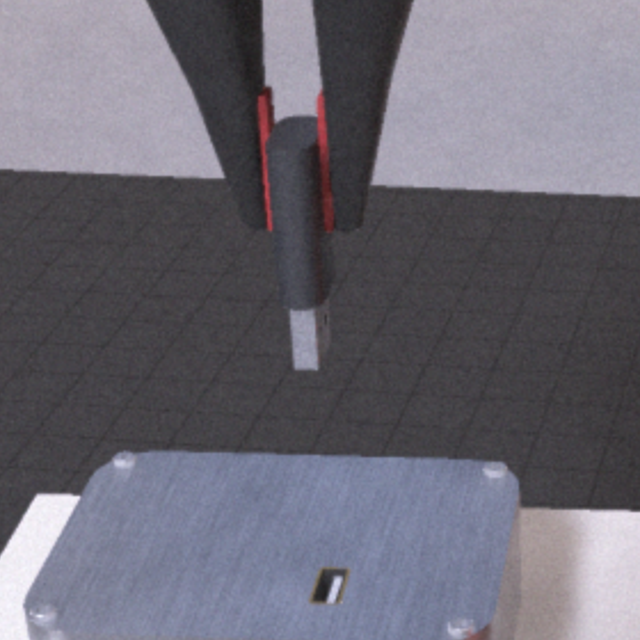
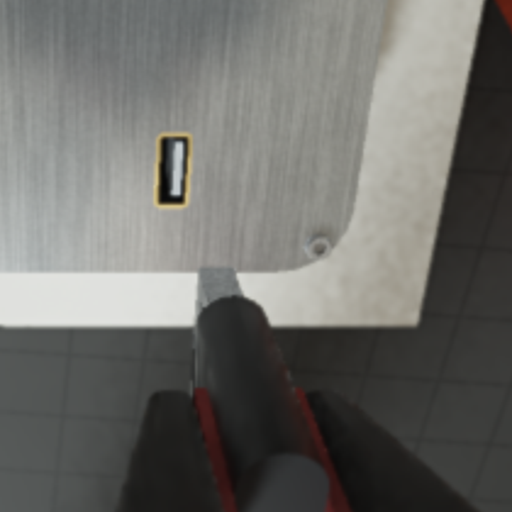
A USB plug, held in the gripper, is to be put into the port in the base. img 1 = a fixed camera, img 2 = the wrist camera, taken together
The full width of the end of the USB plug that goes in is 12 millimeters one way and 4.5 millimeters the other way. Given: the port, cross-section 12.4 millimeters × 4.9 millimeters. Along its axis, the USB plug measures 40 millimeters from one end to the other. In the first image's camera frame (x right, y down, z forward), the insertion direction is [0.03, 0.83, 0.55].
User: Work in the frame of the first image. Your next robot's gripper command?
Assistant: It's lined up and straight, so push it straight in.
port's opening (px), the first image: (329, 585)
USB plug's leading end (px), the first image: (312, 355)
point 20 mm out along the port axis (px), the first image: (322, 491)
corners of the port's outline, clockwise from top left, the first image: (322, 568), (348, 569), (337, 603), (311, 602)
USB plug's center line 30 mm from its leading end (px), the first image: (299, 190)
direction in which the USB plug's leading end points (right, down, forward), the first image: [0.03, 0.83, 0.55]
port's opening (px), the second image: (172, 171)
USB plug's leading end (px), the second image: (212, 308)
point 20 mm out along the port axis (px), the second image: (187, 220)
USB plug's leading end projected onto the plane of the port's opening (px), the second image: (172, 171)
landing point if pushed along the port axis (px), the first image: (329, 585)
